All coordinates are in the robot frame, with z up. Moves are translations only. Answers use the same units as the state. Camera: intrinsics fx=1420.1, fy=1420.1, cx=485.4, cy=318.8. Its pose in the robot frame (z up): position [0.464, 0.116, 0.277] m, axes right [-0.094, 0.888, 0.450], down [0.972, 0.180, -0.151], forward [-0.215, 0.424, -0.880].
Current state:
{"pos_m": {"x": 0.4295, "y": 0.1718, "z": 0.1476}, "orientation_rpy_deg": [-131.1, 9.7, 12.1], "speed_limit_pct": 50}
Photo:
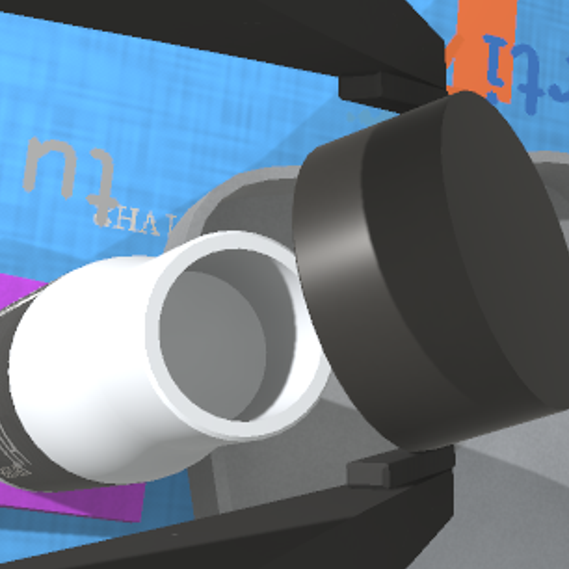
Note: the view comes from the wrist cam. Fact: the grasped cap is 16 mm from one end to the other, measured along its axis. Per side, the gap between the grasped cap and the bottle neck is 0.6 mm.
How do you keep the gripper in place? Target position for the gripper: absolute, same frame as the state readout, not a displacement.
{"x": 0.4295, "y": 0.1718, "z": 0.1476}
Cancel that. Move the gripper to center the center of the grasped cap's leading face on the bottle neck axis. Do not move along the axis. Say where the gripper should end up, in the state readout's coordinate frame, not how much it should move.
{"x": 0.4265, "y": 0.1767, "z": 0.1471}
